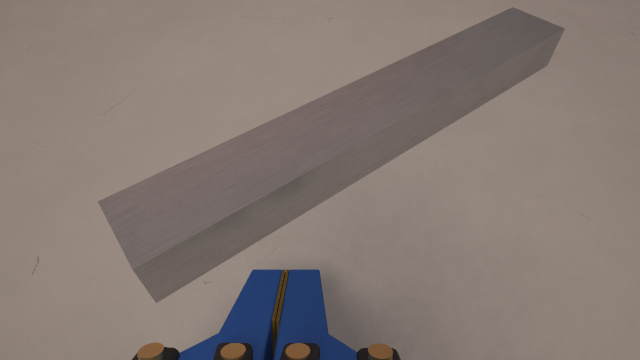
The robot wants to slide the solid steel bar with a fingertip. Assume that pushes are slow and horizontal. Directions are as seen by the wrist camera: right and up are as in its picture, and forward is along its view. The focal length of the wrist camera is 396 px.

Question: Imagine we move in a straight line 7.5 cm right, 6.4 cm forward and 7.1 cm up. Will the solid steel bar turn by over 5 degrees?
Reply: No
